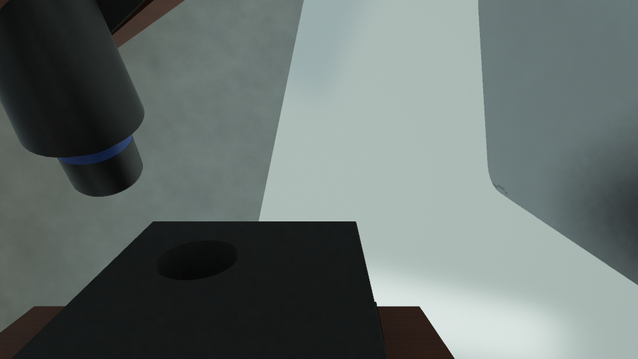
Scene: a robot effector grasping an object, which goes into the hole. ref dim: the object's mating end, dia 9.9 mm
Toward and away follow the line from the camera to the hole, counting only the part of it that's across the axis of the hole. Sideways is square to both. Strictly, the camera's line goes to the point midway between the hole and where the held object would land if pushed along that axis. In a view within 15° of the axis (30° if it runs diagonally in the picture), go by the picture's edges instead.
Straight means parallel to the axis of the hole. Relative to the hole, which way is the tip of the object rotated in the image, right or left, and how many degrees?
Right, 8 degrees
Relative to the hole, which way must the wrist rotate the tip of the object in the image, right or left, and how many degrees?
Left, 8 degrees
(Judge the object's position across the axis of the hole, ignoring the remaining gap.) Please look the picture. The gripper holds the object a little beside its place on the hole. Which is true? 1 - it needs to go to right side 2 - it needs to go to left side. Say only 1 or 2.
1
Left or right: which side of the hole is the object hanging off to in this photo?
left
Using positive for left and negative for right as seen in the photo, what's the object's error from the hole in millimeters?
+10.2 mm
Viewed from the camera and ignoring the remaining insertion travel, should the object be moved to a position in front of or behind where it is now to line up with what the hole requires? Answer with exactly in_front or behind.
in_front
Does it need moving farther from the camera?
No.
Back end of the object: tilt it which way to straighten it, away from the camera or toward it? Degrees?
Away from the camera, 26°
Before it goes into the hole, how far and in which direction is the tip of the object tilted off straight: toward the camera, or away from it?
26° away from the camera
